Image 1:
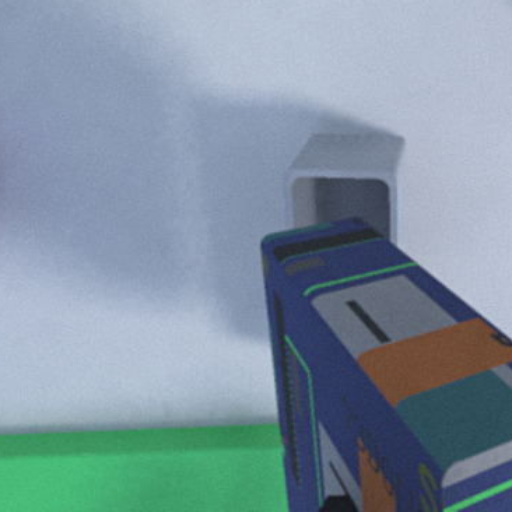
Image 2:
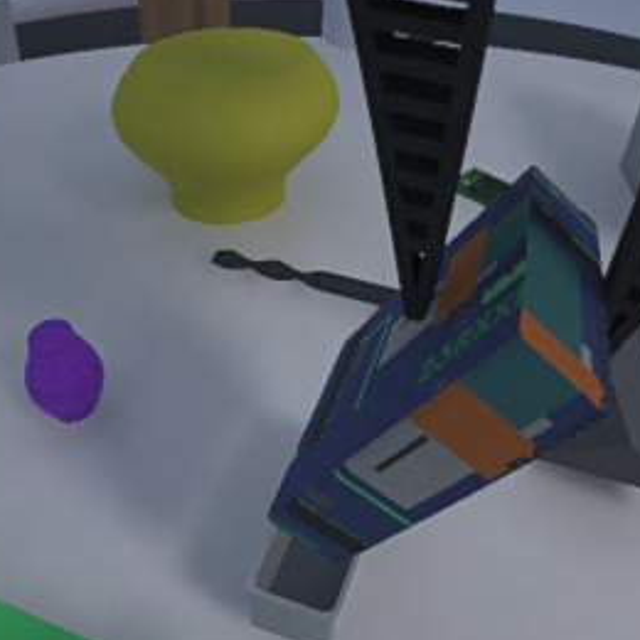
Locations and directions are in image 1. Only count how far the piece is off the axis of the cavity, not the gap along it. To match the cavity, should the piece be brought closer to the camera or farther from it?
Farther
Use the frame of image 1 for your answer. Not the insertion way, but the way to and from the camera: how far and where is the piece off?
1.2 mm too close to the camera
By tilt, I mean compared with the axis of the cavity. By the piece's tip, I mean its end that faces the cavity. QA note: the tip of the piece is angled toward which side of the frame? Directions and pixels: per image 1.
Left
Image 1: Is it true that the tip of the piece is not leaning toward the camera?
Yes
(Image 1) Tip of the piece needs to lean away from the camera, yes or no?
No
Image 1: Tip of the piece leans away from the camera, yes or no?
Yes
